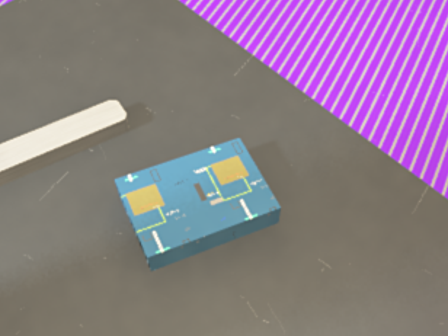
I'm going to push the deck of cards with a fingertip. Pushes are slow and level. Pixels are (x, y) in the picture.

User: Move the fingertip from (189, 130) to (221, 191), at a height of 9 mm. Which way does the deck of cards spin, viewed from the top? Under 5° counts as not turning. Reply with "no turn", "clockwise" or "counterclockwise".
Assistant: clockwise
